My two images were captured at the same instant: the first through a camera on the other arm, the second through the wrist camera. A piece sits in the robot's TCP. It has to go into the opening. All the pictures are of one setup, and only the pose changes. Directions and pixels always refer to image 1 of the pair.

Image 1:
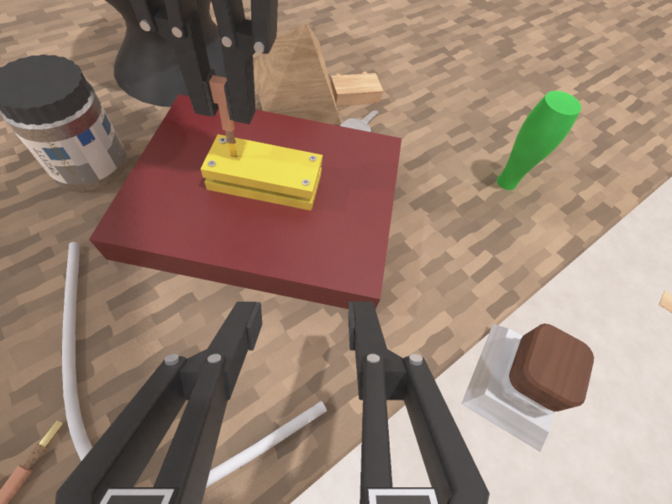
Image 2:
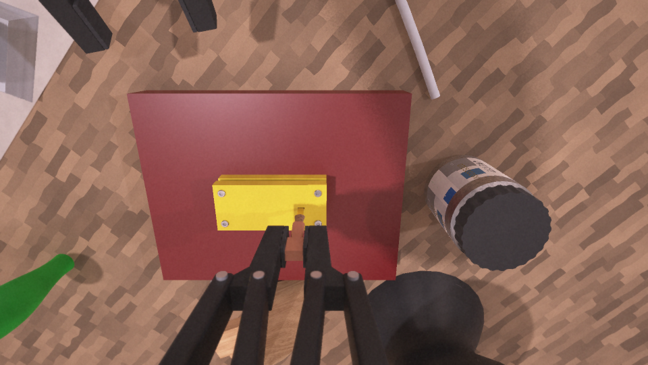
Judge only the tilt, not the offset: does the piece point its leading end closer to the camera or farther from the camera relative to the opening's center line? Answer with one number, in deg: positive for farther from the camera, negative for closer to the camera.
0

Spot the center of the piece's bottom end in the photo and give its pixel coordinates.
(234, 155)

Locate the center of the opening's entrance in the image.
(234, 156)

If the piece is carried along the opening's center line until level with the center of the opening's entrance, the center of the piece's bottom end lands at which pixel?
(234, 156)

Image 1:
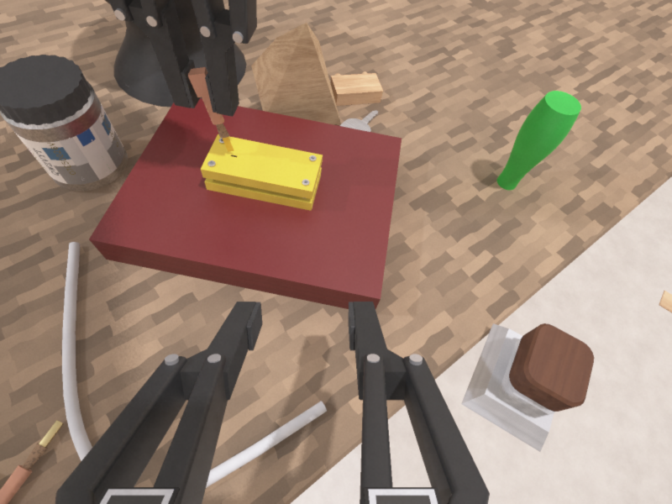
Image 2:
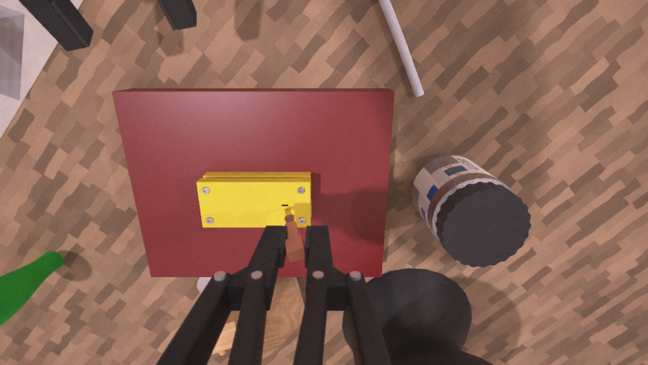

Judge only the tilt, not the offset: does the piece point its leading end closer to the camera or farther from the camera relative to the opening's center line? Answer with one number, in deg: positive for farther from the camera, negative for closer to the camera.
-4

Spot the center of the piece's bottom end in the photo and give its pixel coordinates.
(230, 150)

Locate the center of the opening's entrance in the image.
(234, 156)

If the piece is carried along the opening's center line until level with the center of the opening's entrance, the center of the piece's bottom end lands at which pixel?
(231, 154)

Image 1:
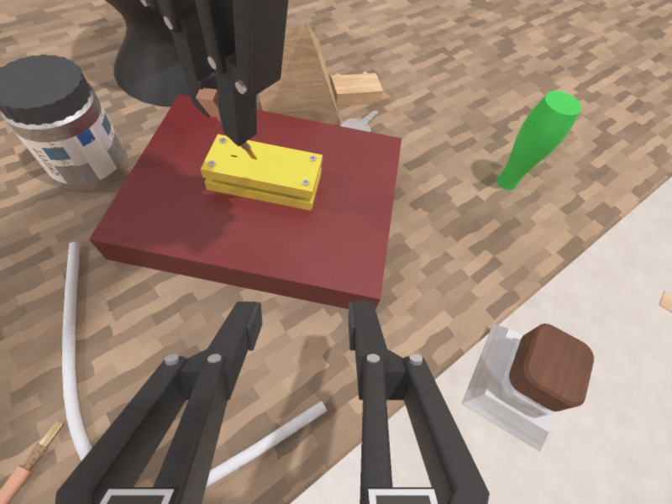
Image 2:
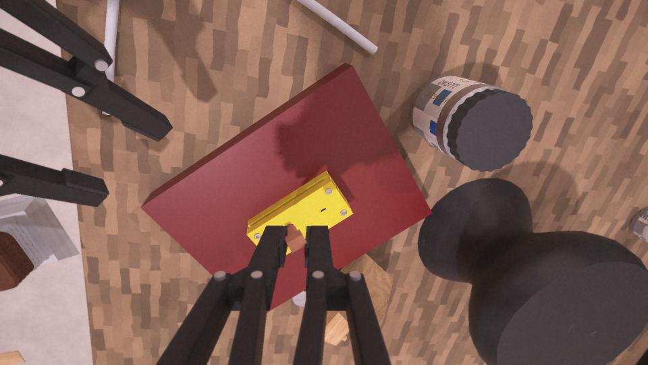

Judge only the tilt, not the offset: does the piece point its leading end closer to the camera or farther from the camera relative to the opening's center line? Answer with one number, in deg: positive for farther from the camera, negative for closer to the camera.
9

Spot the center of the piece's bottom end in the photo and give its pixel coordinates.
(254, 158)

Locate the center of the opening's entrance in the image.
(234, 156)

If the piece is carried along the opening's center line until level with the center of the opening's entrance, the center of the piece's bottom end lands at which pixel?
(257, 182)

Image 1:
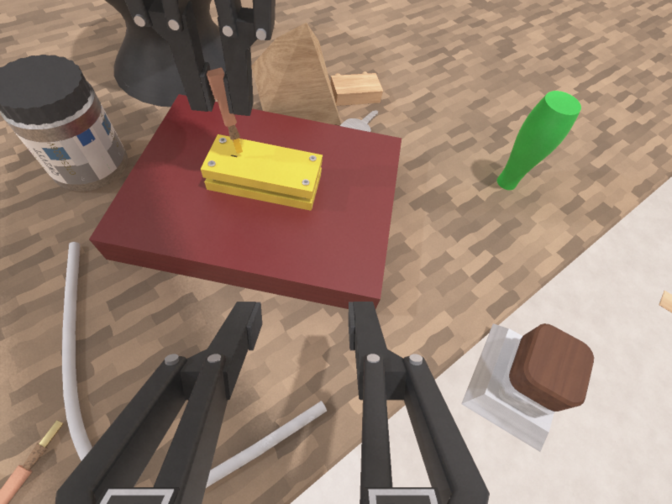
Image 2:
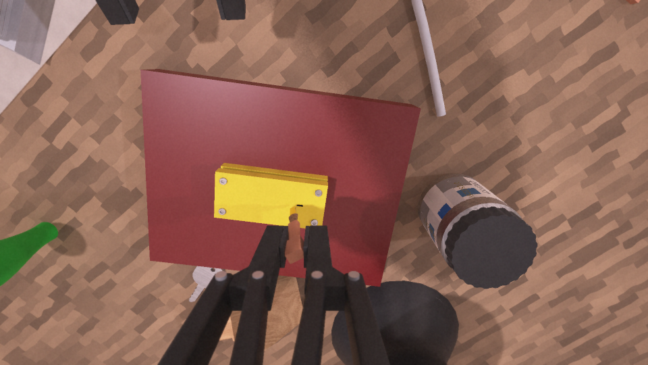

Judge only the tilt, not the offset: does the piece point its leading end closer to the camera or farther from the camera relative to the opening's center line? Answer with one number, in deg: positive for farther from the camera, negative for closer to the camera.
-3

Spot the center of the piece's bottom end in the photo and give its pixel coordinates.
(239, 152)

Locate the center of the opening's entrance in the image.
(234, 156)

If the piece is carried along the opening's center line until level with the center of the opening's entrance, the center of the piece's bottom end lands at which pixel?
(240, 156)
